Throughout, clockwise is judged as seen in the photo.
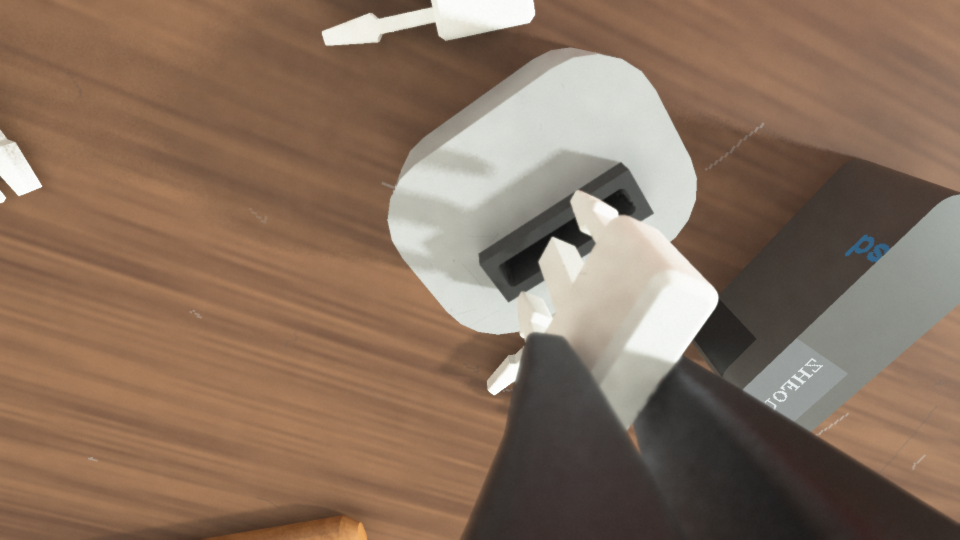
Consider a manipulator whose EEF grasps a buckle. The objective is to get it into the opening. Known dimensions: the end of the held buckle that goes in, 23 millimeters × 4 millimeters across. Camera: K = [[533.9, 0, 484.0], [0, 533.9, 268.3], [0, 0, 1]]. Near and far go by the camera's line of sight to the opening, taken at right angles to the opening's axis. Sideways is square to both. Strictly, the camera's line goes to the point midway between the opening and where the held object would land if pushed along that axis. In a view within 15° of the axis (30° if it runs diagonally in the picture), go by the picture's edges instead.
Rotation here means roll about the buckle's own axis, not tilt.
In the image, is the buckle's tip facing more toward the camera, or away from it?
Away
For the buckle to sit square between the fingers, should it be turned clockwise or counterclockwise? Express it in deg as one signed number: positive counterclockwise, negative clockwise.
13
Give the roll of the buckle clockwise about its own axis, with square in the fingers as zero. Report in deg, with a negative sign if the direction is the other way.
13
